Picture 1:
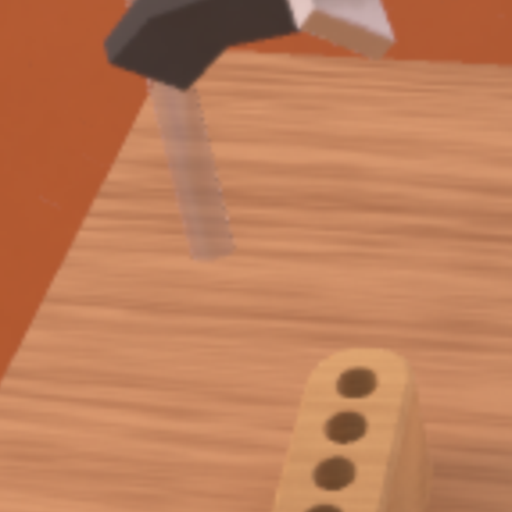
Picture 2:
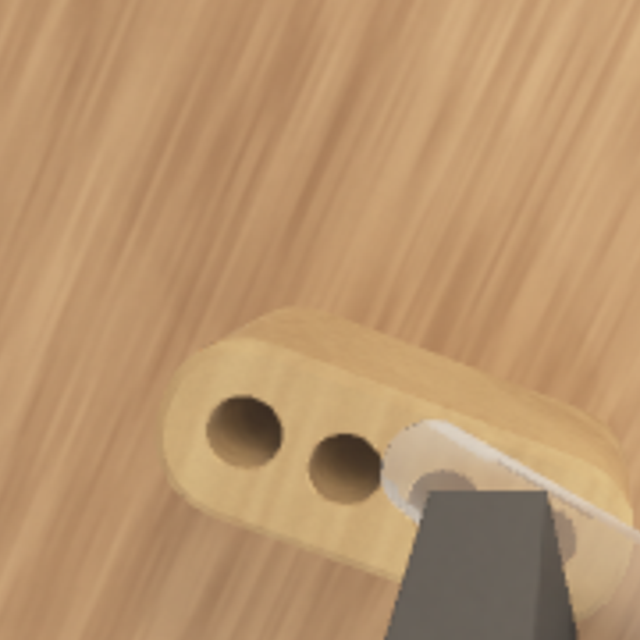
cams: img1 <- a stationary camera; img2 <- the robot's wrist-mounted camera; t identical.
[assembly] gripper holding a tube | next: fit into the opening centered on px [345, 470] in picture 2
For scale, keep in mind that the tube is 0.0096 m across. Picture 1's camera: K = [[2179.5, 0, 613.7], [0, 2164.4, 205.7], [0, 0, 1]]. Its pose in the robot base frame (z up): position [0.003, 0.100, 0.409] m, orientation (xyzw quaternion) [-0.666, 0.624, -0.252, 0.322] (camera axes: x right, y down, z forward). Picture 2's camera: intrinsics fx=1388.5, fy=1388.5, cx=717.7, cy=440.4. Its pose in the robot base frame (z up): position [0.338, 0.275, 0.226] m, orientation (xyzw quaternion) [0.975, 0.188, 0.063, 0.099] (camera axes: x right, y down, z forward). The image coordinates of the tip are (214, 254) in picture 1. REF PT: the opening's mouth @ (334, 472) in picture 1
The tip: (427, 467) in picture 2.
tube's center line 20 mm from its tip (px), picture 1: (192, 167)
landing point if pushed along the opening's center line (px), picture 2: (477, 368)
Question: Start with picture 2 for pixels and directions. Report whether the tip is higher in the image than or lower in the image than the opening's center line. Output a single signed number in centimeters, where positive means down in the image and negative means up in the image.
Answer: -1.39
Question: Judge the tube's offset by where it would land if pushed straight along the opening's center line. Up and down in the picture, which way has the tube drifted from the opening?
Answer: Up
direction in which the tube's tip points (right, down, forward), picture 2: [-0.49, -0.20, 0.85]
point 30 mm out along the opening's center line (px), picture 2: (299, 531)
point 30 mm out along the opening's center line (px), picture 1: (313, 382)
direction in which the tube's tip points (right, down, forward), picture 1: [0.17, 0.94, 0.31]
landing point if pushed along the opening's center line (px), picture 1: (260, 432)
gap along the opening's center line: 5.74 cm
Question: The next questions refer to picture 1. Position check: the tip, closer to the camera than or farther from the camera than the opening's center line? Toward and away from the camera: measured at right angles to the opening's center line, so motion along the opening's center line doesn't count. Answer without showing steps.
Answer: farther
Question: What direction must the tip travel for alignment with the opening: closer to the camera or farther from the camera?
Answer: closer
